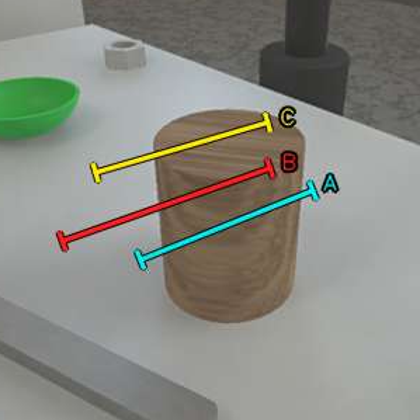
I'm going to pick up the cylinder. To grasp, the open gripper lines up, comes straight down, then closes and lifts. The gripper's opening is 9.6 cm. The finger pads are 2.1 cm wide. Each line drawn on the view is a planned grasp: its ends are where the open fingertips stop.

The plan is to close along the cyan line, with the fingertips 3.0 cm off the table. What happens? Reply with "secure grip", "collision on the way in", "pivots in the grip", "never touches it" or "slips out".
secure grip
